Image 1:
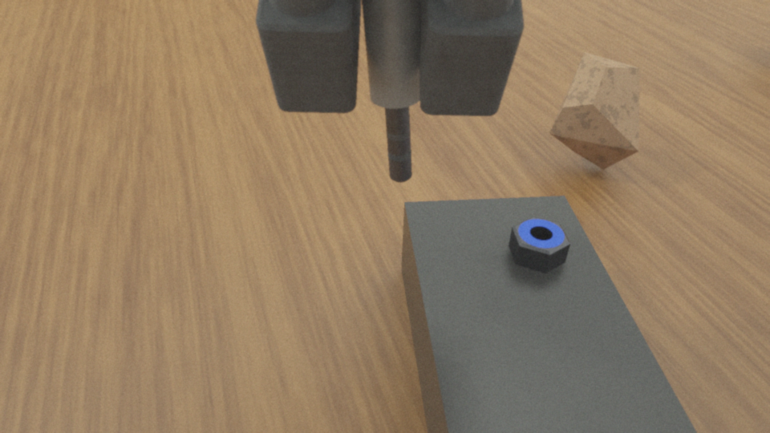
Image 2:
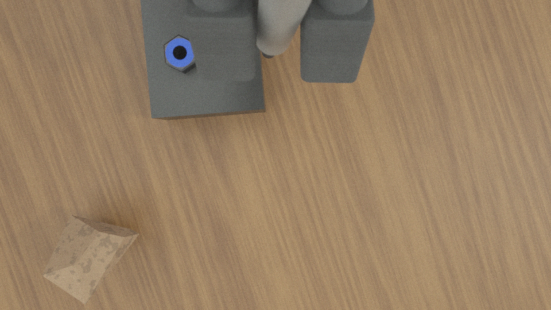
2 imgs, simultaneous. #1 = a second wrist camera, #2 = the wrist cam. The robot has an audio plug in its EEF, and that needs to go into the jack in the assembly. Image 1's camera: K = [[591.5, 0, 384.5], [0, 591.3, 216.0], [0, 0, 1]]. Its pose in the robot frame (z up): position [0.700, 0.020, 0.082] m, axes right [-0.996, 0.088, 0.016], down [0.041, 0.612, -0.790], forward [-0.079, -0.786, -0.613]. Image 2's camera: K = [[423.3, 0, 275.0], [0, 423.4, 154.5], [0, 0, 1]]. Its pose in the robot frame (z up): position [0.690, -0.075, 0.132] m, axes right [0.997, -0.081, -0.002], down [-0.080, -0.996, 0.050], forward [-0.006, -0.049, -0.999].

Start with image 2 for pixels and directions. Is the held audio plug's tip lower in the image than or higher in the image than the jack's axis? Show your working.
Tip at [268, 51], jack at [179, 52]
Gap along the axis ≈ 9.6 mm
Pushed straight in, it lands at [269, 58]
Its miss has a component of 6.1 px down in the image
Scale that way ≈ 3.91 px/mm
Offset = 6.1 / 3.91 = 1.6 mm
=> Lower

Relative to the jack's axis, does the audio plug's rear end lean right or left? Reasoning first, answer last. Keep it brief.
Tip at [268, 51]
30 mm back along its center line: [279, 13]
If it were straight, that would be at [265, 16]
The difference has a component of 14.4 px right
At about 6.06 px/mm, that's 14.4 / 6.06 = 2.4 mm
Its rear end leans asin(2.4 / 30) = 5° that way, so its tip points left
=> Right

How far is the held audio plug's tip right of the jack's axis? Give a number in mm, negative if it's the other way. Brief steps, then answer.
Tip at [268, 51], jack at [179, 52]
Gap along the axis ≈ 9.6 mm
Pushed straight in, it lands at [269, 58]
Its miss has a component of 89.5 px right
Scale that way ≈ 3.87 px/mm
Offset = 89.5 / 3.87 = 23.1 mm
=> 23.1
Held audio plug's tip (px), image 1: [400, 178]
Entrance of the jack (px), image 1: [541, 233]
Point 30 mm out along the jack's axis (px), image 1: [581, 57]
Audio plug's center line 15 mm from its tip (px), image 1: [396, 89]
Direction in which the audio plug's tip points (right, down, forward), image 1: [0.06, 0.78, 0.62]
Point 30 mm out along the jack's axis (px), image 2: [143, 22]
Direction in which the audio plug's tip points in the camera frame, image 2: [-0.08, -0.04, 1.00]
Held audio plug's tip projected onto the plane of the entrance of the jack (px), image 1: [399, 226]
